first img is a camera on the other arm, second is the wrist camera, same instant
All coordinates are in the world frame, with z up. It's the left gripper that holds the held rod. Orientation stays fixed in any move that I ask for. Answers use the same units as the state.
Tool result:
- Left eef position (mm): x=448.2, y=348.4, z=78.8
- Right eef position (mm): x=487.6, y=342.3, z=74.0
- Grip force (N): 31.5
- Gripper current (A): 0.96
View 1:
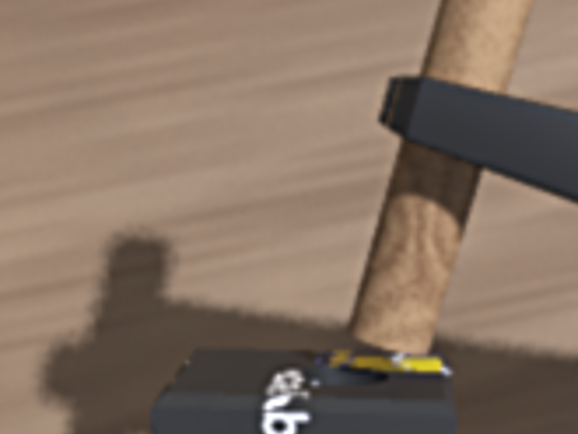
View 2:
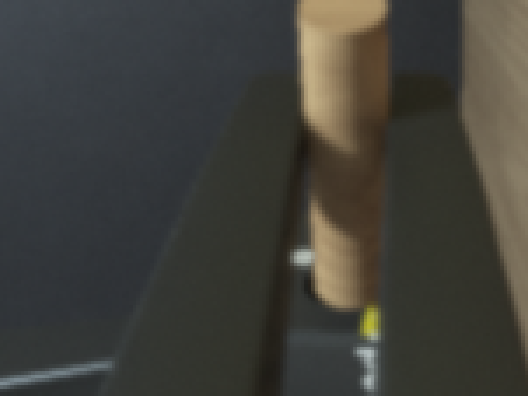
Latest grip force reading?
31.5 N
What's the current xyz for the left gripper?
x=448.2, y=348.4, z=78.8
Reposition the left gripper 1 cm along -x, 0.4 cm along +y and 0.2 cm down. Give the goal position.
x=438.2, y=352.4, z=76.8
